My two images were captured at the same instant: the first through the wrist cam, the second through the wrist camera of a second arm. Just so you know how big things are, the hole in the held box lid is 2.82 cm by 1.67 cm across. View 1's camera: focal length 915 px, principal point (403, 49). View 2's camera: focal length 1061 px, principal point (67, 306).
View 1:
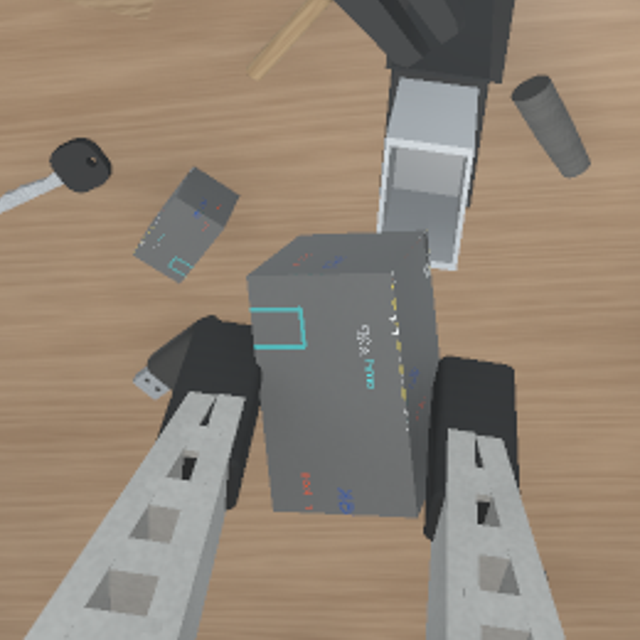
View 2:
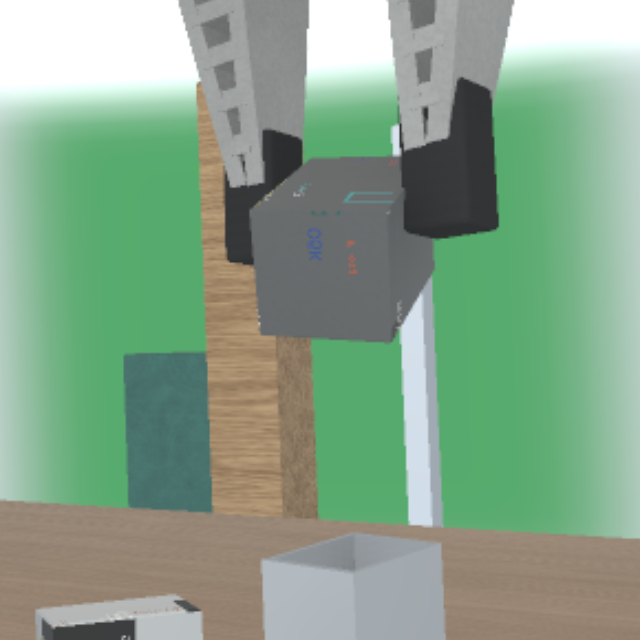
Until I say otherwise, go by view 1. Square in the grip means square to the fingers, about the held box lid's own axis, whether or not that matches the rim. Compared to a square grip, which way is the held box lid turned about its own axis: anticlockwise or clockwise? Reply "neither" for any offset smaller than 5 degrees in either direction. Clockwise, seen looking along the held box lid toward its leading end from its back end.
anticlockwise
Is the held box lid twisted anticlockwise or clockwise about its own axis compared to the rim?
anticlockwise
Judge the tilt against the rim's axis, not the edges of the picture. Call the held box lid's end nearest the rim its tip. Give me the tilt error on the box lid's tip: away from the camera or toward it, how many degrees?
Away from the camera, 18.9°
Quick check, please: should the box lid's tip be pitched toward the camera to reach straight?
Yes
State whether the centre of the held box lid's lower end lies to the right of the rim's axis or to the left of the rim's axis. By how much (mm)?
left, 4.2 mm
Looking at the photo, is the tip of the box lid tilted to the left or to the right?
To the right.
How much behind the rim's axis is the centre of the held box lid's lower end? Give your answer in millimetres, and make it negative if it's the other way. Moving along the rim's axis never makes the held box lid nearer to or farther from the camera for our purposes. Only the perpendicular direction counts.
-4.1
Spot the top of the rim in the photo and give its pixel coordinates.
(422, 206)
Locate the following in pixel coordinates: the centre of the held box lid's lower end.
(373, 336)
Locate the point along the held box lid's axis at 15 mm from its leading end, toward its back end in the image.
(341, 381)
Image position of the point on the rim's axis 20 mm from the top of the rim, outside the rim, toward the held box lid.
(411, 276)
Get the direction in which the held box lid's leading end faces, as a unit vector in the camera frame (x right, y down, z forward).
[0.25, -0.08, 0.97]
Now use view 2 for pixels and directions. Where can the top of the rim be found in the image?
(353, 551)
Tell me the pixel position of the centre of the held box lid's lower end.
(351, 302)
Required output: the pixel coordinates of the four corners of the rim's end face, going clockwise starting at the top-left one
(261, 559), (353, 532), (441, 542), (353, 573)
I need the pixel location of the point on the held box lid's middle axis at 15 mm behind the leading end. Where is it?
(346, 208)
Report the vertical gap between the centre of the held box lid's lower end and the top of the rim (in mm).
39.3 mm
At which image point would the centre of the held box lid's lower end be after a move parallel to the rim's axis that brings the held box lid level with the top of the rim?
(362, 558)
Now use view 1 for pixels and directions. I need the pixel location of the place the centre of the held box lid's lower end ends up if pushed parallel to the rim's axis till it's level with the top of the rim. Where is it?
(402, 184)
